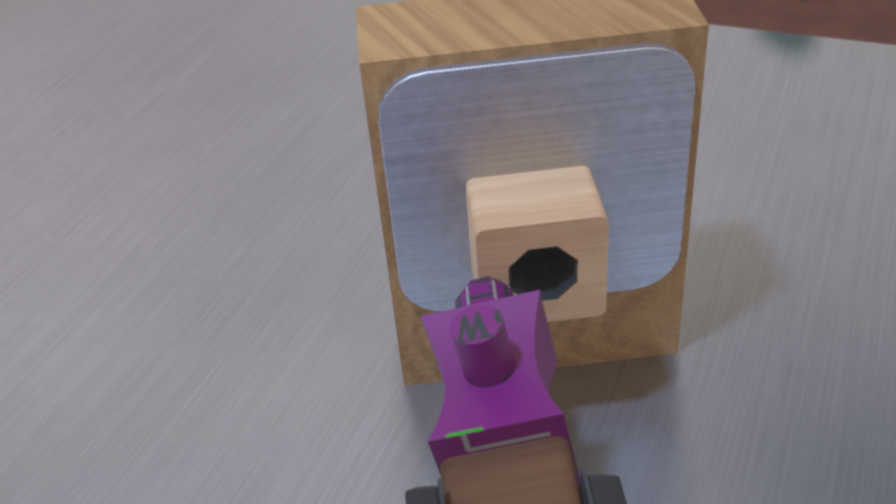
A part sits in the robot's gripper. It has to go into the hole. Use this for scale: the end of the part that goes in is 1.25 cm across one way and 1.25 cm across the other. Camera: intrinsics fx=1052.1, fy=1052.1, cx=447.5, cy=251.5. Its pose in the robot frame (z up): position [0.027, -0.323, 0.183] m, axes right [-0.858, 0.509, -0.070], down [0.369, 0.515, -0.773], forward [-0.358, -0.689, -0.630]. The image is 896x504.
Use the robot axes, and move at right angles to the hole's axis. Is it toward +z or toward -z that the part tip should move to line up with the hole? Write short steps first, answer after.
Move to the right ≈ 13.3 mm, along [-0.90, 0.42, 0.14]
Move further from the camera ≈ -1.5 mm, along [-0.12, 0.06, -0.99]
z: 13.3 × 0.14 + -1.5 × -0.99 = 3.3 mm
So: +z

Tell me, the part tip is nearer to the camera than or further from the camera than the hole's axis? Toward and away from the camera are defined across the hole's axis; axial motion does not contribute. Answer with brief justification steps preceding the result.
Tip at [484, 294], hole at [543, 274]
Gap along the axis ≈ 0.3 mm
Pushed straight in, it lands at [484, 293]
Its miss has a component of 5.1 px further from the camera
Scale that way ≈ 3.45 px/mm
Offset = 5.1 / 3.45 = 1.5 mm
So: Further

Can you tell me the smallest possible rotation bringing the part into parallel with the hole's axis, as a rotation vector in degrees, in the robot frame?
[0, 0, 2]

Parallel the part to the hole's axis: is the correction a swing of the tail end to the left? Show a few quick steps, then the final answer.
Tip at [484, 294]
50 mm back along its center line: [508, 475]
If it were straight, that would be at [518, 475]
The difference has a component of 10.2 px to the left
At about 5.52 px/mm, that's 10.2 / 5.52 = 1.8 mm
Its tail end leans asin(1.8 / 50) = 2° that way, so its tip points to the right
So: No

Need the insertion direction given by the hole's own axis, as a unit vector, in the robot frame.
[-0.42, -0.91, 0.00]

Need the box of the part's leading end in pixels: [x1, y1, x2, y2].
[461, 276, 507, 311]

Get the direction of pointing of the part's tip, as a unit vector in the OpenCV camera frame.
[-0.06, -0.63, 0.78]

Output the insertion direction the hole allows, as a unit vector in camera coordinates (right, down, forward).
[-0.10, -0.62, 0.78]

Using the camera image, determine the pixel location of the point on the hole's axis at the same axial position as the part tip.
[543, 275]
